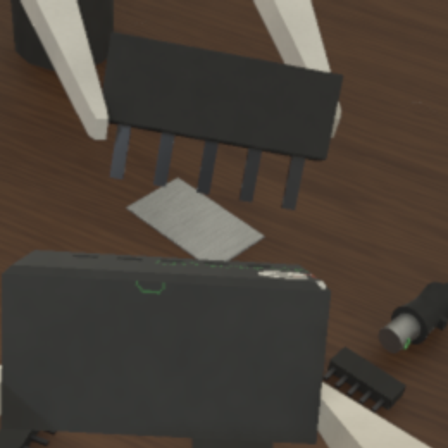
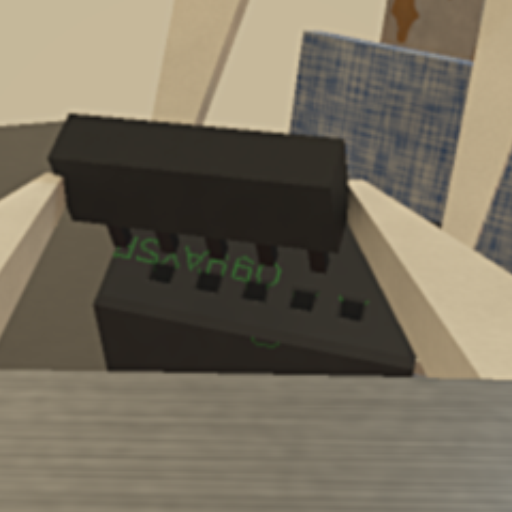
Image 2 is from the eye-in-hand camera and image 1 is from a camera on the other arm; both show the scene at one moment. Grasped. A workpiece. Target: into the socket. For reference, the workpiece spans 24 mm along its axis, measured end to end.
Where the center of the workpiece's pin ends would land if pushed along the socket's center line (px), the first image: [198, 261]
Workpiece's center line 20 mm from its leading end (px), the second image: [197, 167]
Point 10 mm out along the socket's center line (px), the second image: [254, 252]

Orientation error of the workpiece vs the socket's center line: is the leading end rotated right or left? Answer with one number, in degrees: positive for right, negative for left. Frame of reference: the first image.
-6.7

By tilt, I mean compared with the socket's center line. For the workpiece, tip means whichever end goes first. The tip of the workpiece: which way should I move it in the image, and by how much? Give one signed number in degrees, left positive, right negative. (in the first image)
-6.7°
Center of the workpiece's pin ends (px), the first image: [202, 193]
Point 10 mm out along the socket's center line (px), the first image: [175, 205]
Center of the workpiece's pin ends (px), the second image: [219, 253]

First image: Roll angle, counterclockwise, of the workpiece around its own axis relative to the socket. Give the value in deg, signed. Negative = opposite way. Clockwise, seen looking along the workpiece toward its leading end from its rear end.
-0.5
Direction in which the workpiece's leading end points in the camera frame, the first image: [-0.17, 0.96, 0.23]

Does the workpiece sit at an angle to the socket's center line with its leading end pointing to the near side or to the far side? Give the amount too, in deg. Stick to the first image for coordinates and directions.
Near side, 1.1 degrees
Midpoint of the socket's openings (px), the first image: [172, 261]

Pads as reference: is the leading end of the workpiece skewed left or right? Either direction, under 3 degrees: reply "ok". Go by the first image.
Left
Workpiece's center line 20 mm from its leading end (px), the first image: [222, 80]
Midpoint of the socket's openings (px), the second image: [255, 289]
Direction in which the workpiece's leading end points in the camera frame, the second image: [0.15, 0.61, 0.78]

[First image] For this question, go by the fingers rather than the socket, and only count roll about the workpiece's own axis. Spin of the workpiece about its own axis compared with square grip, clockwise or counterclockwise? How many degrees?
Clockwise, 15.4 degrees
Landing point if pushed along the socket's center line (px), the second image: [221, 299]

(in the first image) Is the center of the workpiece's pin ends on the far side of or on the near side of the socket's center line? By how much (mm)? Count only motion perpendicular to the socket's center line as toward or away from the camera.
Far side, 3.3 mm

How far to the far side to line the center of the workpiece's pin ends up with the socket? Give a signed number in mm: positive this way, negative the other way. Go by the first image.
-3.3
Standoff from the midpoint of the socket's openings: 12.3 mm

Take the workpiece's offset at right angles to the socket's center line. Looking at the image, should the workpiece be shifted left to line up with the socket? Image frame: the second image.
No

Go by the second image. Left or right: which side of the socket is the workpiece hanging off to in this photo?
left
